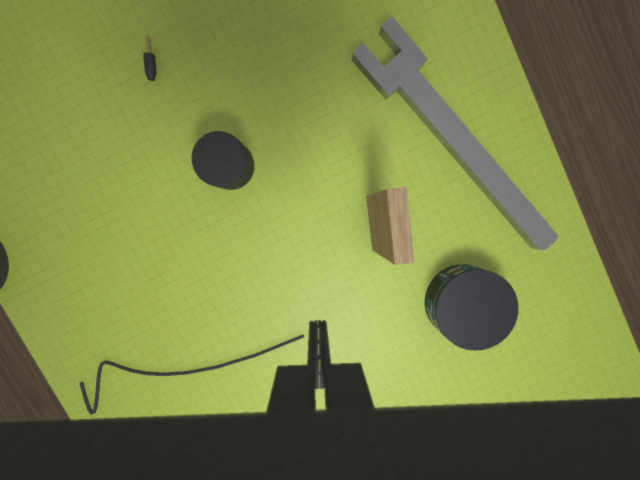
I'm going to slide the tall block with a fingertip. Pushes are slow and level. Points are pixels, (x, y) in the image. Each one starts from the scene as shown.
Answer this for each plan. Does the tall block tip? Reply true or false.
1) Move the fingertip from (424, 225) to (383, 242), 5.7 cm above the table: true
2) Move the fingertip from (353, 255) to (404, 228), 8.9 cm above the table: true
